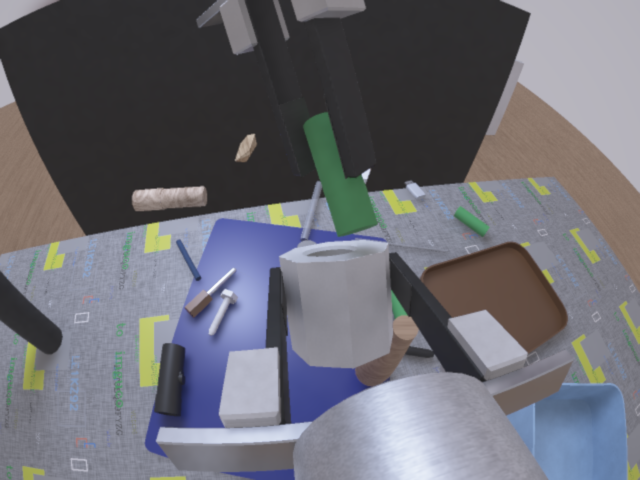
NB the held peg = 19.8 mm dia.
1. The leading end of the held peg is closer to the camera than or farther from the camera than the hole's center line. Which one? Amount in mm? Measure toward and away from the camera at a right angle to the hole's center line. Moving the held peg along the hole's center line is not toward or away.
Unclear from this view: probably between 14.0 mm closer and 2.0 mm closer. A closer look or another angle would help.

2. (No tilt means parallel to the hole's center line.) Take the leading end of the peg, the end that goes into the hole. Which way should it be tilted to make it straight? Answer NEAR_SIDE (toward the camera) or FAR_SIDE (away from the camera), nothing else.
FAR_SIDE

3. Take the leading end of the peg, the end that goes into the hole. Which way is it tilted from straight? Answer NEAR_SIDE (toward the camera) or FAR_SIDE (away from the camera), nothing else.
NEAR_SIDE

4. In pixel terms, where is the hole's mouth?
(329, 250)

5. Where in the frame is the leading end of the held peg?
(357, 230)

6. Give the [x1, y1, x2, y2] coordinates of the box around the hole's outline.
[305, 245, 354, 255]

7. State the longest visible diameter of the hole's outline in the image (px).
49

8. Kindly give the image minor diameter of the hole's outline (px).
9

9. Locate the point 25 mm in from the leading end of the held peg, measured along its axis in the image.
(342, 180)

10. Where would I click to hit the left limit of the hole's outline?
(305, 252)

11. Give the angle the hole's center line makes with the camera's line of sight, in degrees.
80

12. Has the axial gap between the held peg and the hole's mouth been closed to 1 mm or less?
No

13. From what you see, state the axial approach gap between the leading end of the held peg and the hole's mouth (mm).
10.2

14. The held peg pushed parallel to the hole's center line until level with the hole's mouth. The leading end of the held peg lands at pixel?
(359, 251)
